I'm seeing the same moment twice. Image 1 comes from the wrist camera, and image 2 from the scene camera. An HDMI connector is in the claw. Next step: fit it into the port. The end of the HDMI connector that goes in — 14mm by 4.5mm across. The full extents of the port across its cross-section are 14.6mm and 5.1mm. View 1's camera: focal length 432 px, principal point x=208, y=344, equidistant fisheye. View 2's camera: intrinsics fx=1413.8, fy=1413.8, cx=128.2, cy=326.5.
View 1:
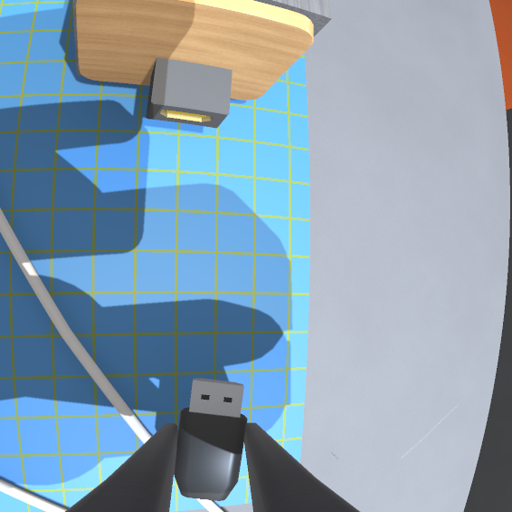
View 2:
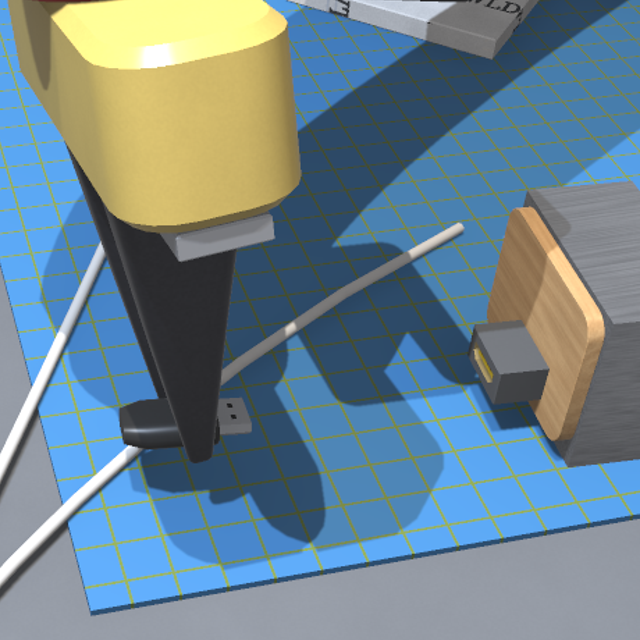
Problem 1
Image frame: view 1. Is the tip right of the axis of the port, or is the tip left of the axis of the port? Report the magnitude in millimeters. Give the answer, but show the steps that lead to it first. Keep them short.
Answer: Tip at x=218, y=381, port at x=186, y=116
Gap along the axis ≈ 73.4 mm
Pushed straight in, it lands at x=237, y=120
Its miss has a component of 51.1 px right
Scale that way ≈ 3.59 px/mm
Offset = 51.1 / 3.59 = 14.2 mm
=> right, 14.2 mm

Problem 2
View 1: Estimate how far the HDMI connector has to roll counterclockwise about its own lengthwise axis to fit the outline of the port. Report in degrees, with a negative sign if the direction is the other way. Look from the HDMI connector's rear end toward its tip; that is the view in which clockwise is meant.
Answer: -14

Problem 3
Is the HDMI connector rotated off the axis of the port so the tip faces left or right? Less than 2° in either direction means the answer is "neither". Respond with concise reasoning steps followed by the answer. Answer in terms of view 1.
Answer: Tip at x=218, y=381
30 mm back along its center line: x=205, y=481
If it were straight, that would be at x=210, y=481
The difference has a component of 5.1 px left
At about 3.43 px/mm, that's 5.1 / 3.43 = 1.5 mm
Its rear end leans asin(1.5 / 30) = 3° that way, so its tip points right
=> right

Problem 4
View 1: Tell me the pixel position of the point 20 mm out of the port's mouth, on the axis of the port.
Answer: x=180, y=182

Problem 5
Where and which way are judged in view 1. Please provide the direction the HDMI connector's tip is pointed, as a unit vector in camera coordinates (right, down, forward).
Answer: [0.12, -0.99, -0.11]

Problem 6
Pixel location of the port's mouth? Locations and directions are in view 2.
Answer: x=483, y=364

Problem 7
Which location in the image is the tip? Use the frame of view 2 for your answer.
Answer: x=246, y=417

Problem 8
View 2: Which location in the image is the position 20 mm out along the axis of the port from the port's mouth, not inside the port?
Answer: x=416, y=371

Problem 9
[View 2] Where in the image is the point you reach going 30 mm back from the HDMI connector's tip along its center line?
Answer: x=137, y=424

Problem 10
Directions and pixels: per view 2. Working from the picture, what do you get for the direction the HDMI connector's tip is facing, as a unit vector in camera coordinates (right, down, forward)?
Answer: [0.99, -0.06, 0.10]

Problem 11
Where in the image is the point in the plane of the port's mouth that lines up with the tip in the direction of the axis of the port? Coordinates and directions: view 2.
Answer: x=502, y=389
